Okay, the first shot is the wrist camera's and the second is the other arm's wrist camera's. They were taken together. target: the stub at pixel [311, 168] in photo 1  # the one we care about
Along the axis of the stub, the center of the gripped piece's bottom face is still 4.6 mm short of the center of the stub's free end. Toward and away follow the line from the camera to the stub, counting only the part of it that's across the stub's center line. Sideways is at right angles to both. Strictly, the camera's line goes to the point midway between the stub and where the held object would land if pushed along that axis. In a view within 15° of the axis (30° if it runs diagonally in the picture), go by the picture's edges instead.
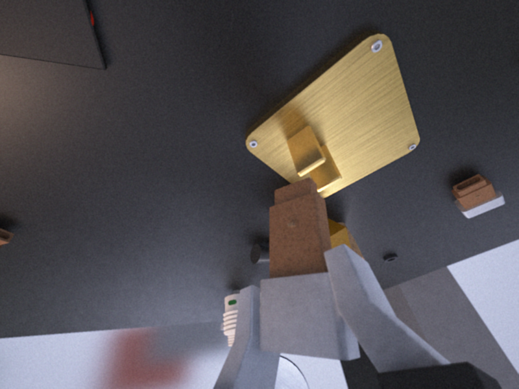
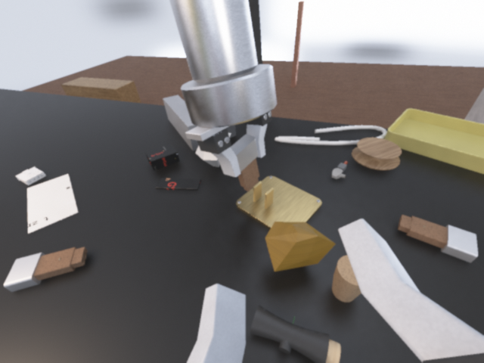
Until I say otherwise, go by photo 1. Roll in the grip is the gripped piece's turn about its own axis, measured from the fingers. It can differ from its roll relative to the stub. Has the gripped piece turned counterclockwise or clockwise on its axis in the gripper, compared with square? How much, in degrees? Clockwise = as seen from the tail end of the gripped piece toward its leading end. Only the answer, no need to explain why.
Clockwise, 4 degrees
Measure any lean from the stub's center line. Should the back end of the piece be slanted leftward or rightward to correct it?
It should be slanted rightward.
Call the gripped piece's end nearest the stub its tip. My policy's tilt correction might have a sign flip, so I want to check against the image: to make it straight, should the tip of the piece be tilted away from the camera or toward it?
The tip should be tilted away from the camera.
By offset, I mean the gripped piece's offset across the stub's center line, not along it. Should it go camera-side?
Yes.
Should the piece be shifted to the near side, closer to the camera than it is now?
Yes
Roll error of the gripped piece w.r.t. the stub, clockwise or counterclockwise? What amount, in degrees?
Clockwise, 1 degree
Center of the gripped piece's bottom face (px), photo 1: (294, 186)
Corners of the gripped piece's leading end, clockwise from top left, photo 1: (274, 190), (309, 176), (316, 183), (282, 195)
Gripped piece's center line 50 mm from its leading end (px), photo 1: (302, 301)
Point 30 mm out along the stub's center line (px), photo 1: (333, 222)
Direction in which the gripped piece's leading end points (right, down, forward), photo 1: [0.02, -0.86, 0.50]
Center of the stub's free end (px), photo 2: (257, 184)
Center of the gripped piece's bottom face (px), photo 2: (251, 185)
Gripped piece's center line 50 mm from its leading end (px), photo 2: (243, 155)
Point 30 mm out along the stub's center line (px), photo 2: (257, 164)
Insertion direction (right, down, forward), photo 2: [0.05, 0.76, 0.64]
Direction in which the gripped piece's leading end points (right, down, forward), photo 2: [0.19, 0.65, 0.74]
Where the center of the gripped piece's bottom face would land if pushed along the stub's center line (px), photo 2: (251, 188)
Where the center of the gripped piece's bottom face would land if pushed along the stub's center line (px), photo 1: (292, 179)
